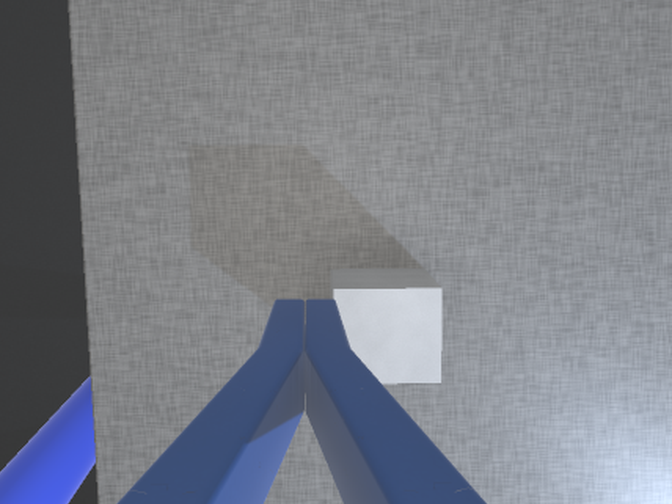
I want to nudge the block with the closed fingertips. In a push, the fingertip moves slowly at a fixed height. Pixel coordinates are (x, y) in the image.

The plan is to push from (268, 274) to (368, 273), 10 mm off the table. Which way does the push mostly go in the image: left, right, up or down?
right

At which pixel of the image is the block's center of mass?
(382, 322)

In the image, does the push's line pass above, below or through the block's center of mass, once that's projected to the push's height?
Above it

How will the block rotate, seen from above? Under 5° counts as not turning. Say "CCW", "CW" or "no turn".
CW
